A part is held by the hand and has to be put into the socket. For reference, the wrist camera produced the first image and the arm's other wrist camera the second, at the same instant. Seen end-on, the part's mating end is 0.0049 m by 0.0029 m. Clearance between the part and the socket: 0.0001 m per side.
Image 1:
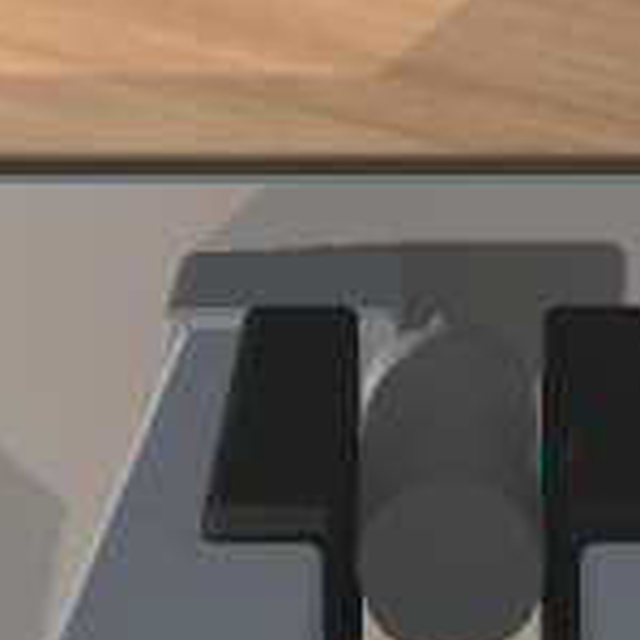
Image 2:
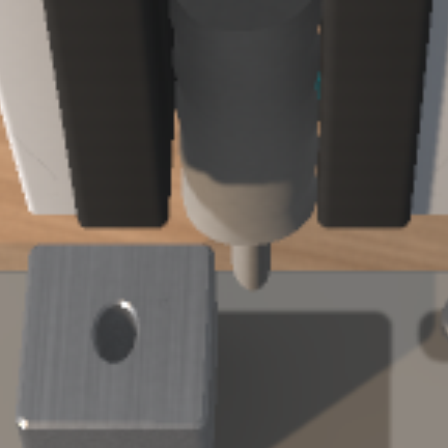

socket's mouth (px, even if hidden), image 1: (284, 437)
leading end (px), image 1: (450, 348)
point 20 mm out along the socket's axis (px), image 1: (263, 580)
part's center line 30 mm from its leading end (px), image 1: (450, 562)
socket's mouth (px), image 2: (115, 331)
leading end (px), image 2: (251, 265)
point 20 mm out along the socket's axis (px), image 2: (92, 163)
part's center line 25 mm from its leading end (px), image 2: (246, 37)
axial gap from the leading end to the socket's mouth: 0.2 mm
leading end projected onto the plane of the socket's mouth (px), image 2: (251, 266)
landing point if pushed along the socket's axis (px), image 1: (450, 347)
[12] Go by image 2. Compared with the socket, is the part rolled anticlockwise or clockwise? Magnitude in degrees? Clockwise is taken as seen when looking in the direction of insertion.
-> anticlockwise, 8°
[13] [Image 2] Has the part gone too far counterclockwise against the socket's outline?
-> Yes
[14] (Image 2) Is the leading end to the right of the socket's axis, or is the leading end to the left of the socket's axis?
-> right
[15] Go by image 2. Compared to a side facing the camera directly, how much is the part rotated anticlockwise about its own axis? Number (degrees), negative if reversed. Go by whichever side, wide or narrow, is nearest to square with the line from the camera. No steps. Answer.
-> +5
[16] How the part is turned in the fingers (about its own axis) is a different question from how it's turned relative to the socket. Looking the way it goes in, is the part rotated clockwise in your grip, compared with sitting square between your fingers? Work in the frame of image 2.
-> No
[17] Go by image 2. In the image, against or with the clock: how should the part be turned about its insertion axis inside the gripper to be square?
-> with the clock
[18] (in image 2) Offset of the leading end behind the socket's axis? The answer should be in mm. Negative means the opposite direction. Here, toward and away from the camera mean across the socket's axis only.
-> +4.8
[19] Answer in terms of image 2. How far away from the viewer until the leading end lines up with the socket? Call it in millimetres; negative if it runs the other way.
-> -4.8
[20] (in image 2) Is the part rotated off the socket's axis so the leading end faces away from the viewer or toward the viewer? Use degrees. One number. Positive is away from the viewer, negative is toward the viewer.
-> 0
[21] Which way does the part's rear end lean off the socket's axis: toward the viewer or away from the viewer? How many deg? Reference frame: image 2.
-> 0°
